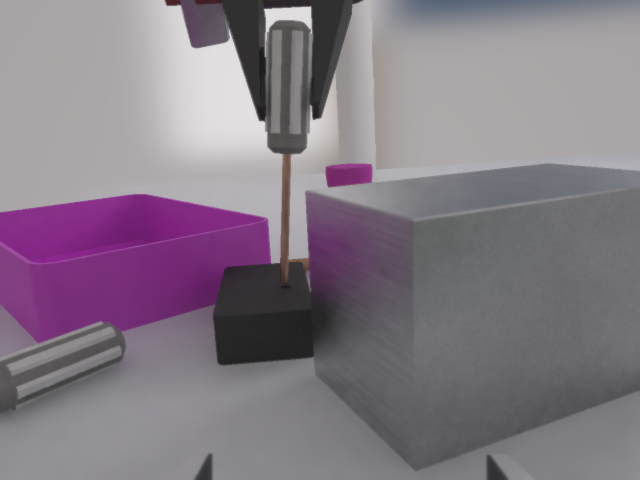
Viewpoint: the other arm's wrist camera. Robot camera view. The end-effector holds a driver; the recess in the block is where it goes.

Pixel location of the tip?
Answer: (283,282)
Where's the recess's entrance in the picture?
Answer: (285,286)
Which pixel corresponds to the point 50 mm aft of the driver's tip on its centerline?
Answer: (286,187)
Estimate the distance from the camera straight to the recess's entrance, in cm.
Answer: 29.1 cm
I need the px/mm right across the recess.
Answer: 1.9
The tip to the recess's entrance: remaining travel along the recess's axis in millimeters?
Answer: 1.1 mm
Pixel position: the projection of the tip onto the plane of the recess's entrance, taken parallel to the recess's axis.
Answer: (284,284)
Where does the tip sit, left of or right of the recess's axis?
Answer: left
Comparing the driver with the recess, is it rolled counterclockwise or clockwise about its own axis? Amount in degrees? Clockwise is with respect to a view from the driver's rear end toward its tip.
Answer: Can't tell exactly from this view: probably between 8 degrees clockwise and 48 degrees counterclockwise. I'd look again from closer, or from another side.
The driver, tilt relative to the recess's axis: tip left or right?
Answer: left
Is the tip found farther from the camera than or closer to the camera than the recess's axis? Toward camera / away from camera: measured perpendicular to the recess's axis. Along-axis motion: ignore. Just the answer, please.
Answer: farther
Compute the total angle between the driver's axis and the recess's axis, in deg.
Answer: 5 degrees
